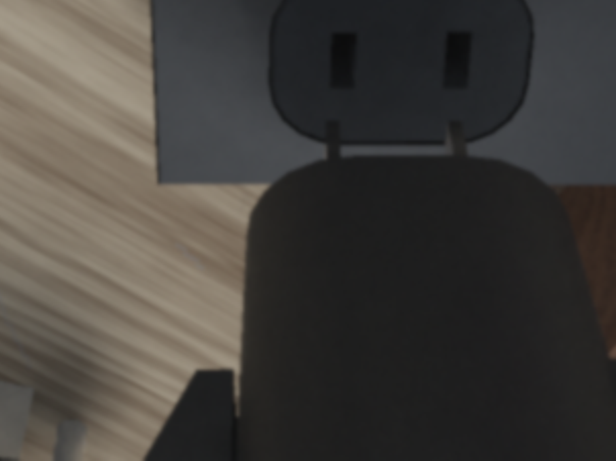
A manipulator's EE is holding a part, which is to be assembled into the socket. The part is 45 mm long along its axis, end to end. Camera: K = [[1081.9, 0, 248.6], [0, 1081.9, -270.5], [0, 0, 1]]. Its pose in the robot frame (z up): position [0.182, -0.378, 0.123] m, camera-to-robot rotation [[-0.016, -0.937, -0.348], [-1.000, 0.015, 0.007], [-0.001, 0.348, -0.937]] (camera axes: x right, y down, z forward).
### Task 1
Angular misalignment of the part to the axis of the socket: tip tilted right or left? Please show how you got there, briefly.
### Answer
Tip at [392, 140]
30 mm back along its center line: [423, 419]
If it were straight, that would be at [438, 404]
The difference has a component of 17.8 px left
At about 12.47 px/mm, that's 17.8 / 12.47 = 1.4 mm
Its back end leans asin(1.4 / 30) = 3° that way, so its tip points right
Answer: Right
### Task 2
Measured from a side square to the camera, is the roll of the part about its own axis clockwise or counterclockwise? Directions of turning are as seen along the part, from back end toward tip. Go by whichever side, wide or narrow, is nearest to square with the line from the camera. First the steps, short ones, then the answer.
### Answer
Across its tip, its midline runs from [325, 140] to [459, 140]
Square to the camera, that would run from [325, 145] to [459, 135]
So it's rolled about 6° clockwise
Answer: Clockwise
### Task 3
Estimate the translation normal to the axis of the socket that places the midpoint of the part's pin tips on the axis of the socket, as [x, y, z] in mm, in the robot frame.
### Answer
[4.2, -1.7, 0.0]
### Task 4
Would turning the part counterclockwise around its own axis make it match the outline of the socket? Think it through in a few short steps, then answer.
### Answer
Across its tip, its midline runs from [325, 140] to [459, 140]
Matched to the socket, that would run from [325, 138] to [459, 142]
So it's rolled about 2° counterclockwise
Answer: No
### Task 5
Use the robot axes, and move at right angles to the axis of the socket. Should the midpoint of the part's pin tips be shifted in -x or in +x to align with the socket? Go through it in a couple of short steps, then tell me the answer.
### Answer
Move right ≈ 2.4 mm, along [0.18, -0.98, 0.00]
Move away from the camera ≈ -3.9 mm, along [-0.98, -0.18, 0.00]
x: 2.4 × 0.18 + -3.9 × -0.98 = 4.3 mm
Answer: +x
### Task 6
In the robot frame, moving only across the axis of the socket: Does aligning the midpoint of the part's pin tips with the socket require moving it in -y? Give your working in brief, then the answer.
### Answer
Move right ≈ 2.4 mm, along [0.18, -0.98, 0.00]
Move away from the camera ≈ -3.9 mm, along [-0.98, -0.18, 0.00]
y: 2.4 × -0.98 + -3.9 × -0.18 = -1.6 mm
Answer: Yes
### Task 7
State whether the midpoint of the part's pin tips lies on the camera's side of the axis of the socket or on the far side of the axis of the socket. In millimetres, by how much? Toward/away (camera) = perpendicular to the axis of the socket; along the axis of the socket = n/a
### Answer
3.9 mm to the far side
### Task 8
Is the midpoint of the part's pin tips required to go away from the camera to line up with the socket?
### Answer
No
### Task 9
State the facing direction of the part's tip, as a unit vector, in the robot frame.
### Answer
[0.06, -0.04, -1.00]
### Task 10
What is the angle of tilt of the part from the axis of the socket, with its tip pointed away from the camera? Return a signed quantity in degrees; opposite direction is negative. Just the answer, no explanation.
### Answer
-3
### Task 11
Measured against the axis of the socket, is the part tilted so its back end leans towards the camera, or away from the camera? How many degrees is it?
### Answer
3° away
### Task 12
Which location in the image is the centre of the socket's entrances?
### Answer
[400, 60]
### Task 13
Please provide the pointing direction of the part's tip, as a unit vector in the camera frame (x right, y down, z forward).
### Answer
[0.04, -0.40, 0.91]
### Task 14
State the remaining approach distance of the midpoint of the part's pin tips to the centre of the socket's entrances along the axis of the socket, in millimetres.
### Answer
7.7 mm
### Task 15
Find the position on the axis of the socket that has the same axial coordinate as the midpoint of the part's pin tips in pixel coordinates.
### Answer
[409, 107]
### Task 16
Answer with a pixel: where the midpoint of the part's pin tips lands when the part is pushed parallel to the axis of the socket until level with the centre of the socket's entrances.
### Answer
[383, 92]
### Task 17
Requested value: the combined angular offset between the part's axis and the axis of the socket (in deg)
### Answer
4
